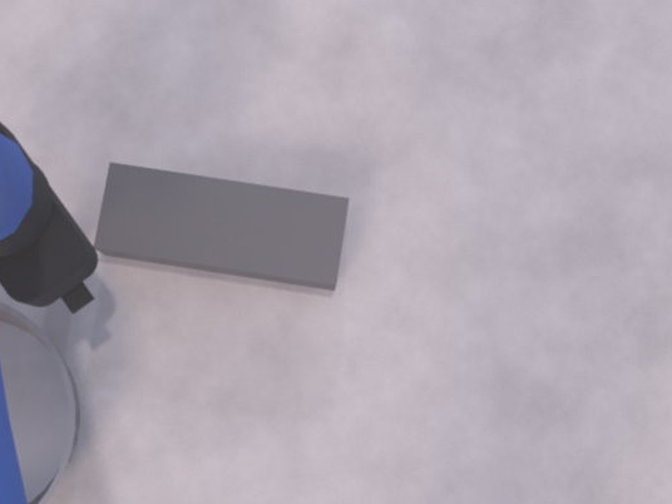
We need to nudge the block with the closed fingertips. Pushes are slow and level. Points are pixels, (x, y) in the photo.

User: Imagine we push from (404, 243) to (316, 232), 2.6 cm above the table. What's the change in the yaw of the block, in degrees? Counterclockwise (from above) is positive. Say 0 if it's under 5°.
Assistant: 0
